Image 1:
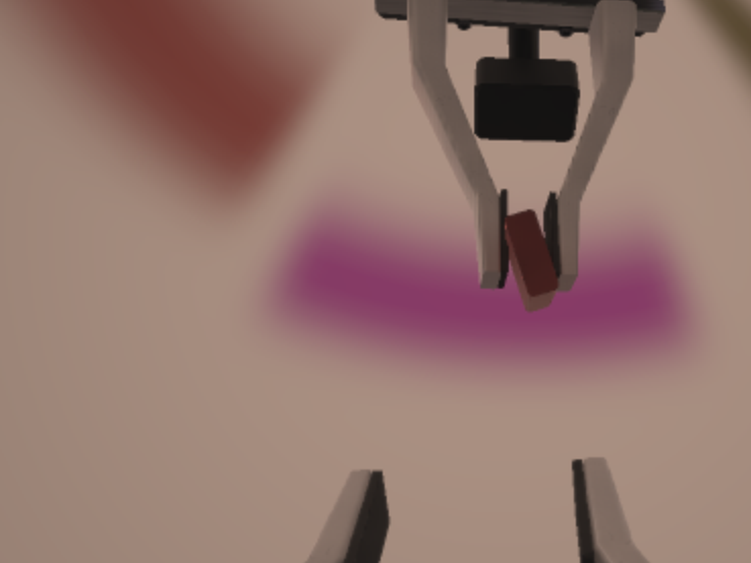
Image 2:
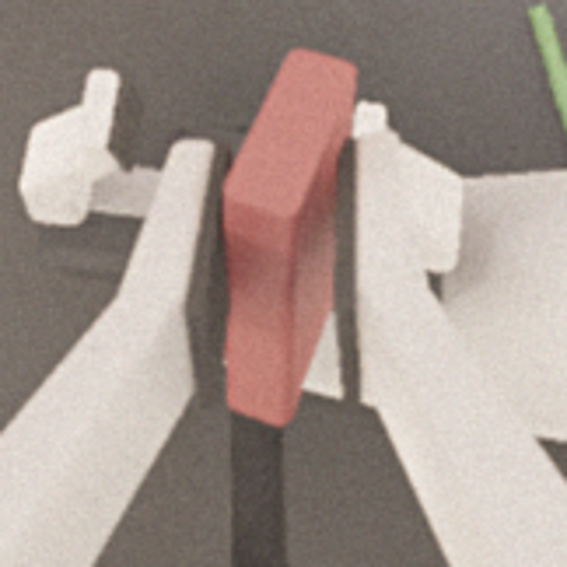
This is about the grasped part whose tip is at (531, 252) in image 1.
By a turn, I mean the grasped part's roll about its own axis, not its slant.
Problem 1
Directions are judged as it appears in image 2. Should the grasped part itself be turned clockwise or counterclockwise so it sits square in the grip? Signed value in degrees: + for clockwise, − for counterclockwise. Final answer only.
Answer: -18
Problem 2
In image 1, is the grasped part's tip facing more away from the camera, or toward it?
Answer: toward
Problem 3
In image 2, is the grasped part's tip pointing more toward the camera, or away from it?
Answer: away
